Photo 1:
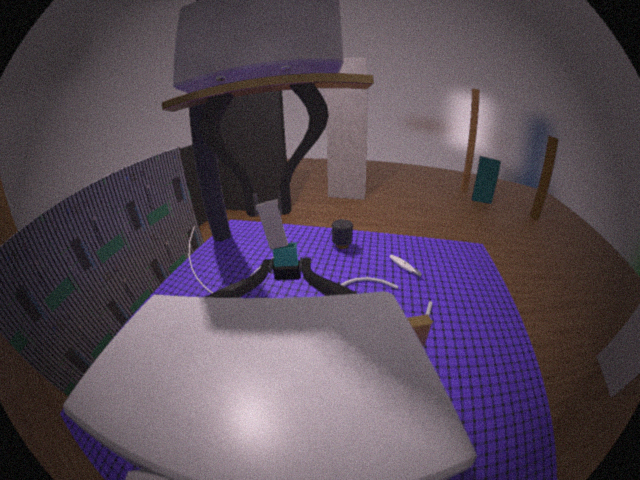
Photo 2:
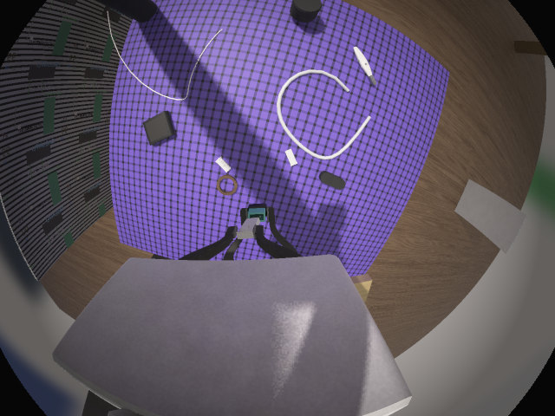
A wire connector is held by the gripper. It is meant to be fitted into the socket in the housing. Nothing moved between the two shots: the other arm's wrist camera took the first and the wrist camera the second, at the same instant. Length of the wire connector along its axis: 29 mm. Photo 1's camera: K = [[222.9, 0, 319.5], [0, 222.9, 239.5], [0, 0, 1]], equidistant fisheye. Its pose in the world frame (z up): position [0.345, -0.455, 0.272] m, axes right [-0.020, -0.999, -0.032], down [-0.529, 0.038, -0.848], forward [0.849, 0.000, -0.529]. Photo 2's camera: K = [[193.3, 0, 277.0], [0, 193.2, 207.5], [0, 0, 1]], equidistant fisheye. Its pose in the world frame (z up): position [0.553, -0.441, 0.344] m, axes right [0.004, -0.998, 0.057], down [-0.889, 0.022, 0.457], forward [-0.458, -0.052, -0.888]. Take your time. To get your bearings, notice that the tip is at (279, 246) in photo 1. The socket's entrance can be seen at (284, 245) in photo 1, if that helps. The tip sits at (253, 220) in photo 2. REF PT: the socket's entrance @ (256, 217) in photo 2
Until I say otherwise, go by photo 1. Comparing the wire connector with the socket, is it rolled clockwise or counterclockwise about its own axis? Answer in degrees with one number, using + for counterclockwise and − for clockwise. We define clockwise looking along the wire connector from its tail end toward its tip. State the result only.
8
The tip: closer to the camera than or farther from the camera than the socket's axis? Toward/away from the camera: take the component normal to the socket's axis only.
closer
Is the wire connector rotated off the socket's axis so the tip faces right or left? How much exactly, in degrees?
right, 9°
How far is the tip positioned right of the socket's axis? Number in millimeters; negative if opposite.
-4
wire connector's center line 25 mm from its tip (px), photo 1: (268, 209)
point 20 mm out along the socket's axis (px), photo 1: (281, 216)
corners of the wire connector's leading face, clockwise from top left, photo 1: (270, 246), (287, 242), (288, 245), (270, 250)
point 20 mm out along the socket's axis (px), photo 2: (255, 226)
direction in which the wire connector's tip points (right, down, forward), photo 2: [0.11, -0.32, 0.94]
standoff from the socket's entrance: 1 mm
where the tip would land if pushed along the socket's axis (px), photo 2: (253, 220)
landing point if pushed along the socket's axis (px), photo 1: (279, 247)
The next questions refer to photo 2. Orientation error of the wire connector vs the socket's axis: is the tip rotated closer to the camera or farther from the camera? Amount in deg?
closer, 2°
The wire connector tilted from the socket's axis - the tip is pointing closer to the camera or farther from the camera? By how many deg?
closer, 2°
